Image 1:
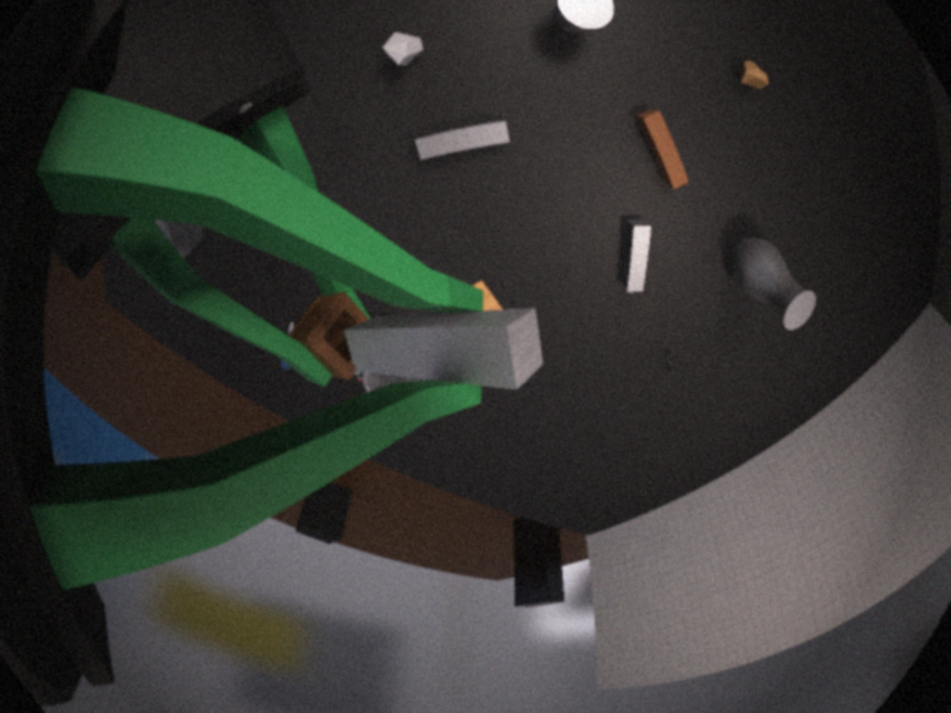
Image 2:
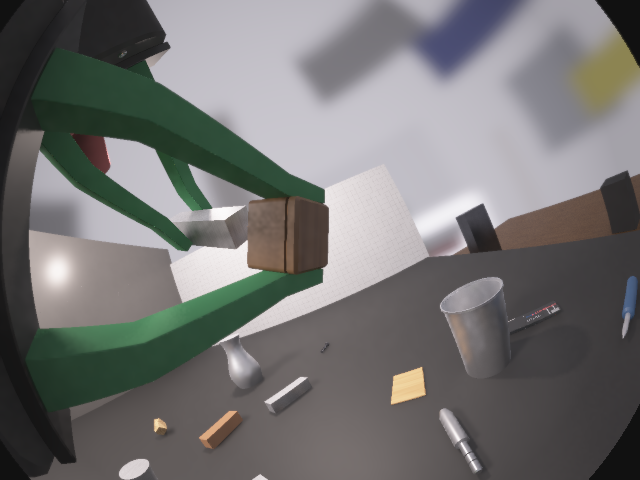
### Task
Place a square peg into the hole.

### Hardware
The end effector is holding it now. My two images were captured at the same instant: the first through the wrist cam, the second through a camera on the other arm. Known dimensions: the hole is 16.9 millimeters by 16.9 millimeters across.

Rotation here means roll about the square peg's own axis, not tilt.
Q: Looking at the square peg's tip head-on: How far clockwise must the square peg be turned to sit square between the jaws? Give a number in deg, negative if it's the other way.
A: -21
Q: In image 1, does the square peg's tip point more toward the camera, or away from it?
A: Away
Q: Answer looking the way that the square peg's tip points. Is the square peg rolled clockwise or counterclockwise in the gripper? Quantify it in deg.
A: Counterclockwise, 21°
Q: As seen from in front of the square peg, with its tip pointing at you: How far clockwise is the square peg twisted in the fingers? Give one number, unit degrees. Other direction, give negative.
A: 21
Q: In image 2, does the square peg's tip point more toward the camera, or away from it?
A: Toward
